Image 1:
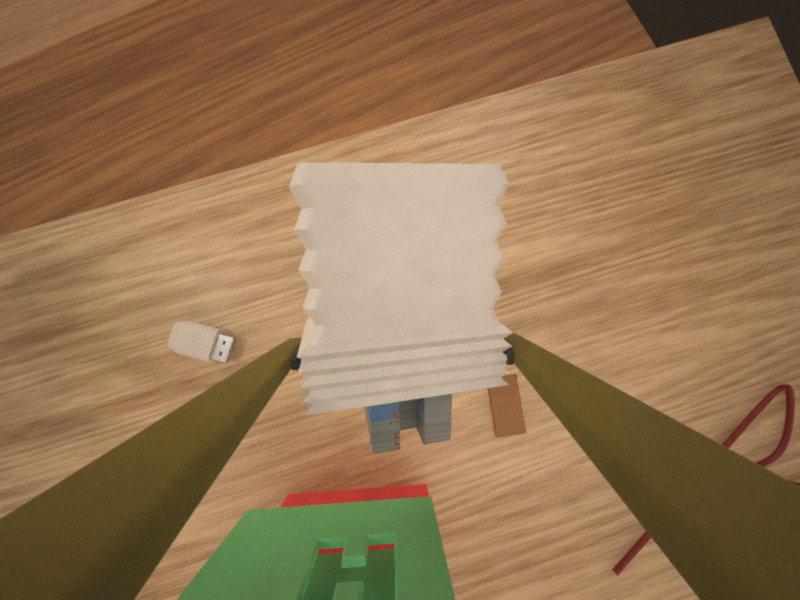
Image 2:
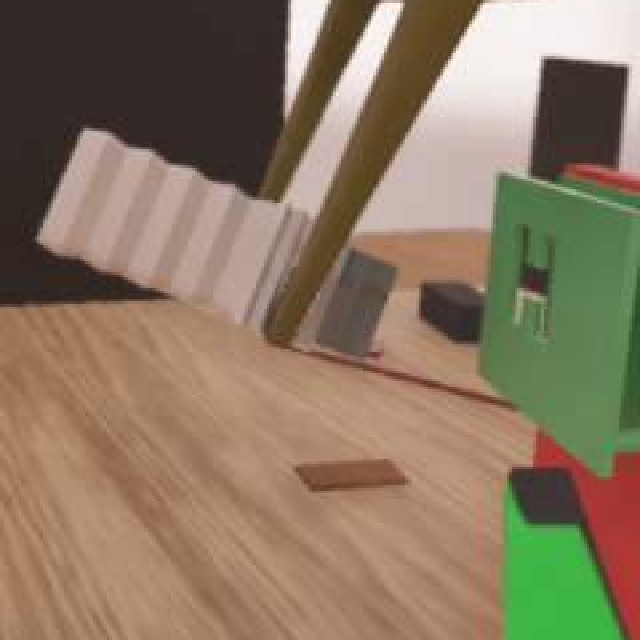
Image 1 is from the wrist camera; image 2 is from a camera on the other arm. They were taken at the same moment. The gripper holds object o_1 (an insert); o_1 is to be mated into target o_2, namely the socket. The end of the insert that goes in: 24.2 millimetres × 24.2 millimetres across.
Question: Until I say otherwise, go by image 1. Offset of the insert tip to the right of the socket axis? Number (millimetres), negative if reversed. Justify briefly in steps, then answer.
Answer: Tip at (403, 422), socket at (351, 567)
Gap along the axis ≈ 35.0 mm
Pushed straight in, it lands at (410, 533)
Its miss has a component of 60.5 px right
Scale that way ≈ 3.3 px/mm
Offset = 60.5 / 3.3 = 18.3 mm
Answer: 18.3

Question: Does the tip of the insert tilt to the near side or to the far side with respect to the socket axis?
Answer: Far side

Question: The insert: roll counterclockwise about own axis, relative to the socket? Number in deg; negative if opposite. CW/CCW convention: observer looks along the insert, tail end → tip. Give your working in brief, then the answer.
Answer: Across its tip, its midline runs from (369, 428) to (435, 417)
Matched to the socket, that would run from (369, 424) to (437, 421)
So it's rolled about 10° counterclockwise
Answer: 10

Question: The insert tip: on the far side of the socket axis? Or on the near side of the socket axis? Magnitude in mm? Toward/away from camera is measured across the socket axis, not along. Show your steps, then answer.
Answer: Image 1: tip at (403, 422), socket at (351, 567)
Image 2: tip at (367, 311), socket at (529, 281)
Let g be the gap along the axis, d the offset away from image 1's camera, and s the offset to the right in image 1
s ≈ 18.3 mm
In image 1 it looks 33.5 mm out along the axis: 0.8 g + 0.59 d - 0.06 s = 33.5
In image 2 it looks 8.4 mm across the axis (down is positive): 0.99 d - 0.13 s = 8.4
Solving: g = 35.2 mm, d = 10.9 mm
Answer: Far side, 10.9 mm

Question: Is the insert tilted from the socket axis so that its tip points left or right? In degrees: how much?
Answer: 0°

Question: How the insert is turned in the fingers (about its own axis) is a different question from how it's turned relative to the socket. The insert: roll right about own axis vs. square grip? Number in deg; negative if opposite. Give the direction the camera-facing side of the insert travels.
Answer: 12
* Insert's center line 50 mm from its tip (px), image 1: (399, 276)
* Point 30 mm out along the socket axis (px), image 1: (346, 457)
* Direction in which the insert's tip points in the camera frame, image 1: [0.03, 0.97, 0.26]
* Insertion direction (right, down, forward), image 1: [0.06, 0.99, -0.09]
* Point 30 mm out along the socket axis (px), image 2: (411, 278)
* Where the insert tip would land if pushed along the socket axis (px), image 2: (497, 313)

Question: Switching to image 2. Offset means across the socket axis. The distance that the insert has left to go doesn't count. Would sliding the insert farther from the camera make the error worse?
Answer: Yes

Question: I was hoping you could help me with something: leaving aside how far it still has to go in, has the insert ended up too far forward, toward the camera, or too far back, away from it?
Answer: back
